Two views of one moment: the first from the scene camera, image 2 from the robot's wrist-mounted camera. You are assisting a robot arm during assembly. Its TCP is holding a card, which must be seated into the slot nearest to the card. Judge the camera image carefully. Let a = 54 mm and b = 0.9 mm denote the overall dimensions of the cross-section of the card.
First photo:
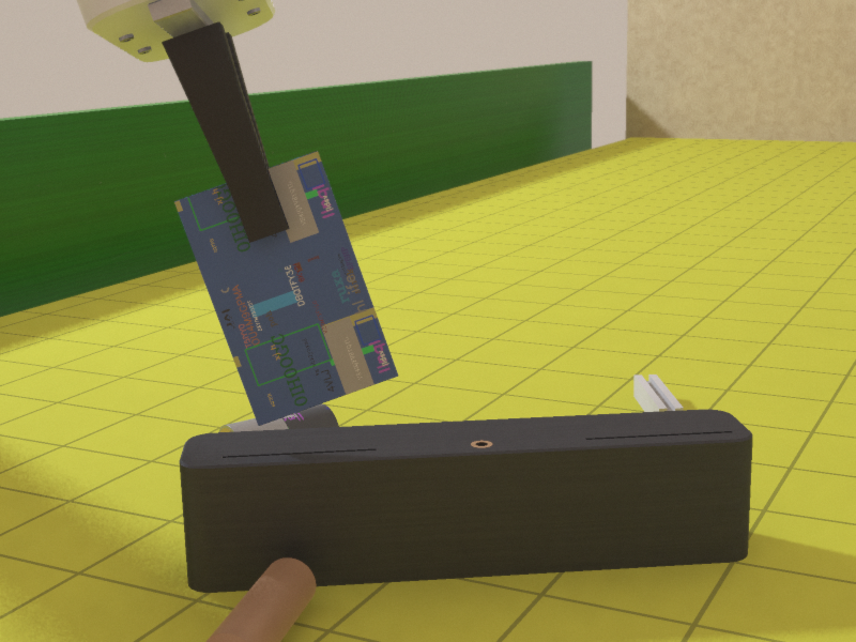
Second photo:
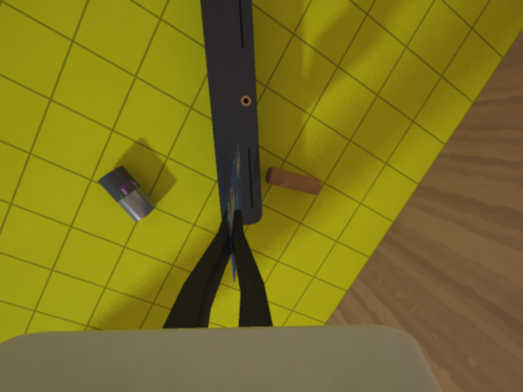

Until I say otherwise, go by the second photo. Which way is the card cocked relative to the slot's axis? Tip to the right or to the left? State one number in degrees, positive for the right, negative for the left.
7.3

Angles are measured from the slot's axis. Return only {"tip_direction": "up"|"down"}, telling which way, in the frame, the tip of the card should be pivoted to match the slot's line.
{"tip_direction": "down"}

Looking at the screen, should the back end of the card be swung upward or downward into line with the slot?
upward

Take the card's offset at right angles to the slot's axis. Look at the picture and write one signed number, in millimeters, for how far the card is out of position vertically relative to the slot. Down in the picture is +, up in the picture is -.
-10.7 mm

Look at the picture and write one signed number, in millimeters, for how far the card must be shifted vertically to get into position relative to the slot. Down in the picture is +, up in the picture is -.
+10.7 mm

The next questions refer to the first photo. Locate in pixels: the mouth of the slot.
[299, 453]

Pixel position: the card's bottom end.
[328, 401]

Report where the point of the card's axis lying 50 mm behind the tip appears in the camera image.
[281, 271]

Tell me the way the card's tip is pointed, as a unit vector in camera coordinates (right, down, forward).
[0.33, 0.94, 0.11]

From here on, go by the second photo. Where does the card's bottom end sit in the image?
[239, 171]

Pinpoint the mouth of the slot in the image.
[250, 179]

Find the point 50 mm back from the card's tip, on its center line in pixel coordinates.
[235, 207]

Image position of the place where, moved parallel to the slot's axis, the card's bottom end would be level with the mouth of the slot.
[238, 168]

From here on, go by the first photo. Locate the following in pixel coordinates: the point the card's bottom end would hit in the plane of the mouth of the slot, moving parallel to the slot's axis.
[330, 442]
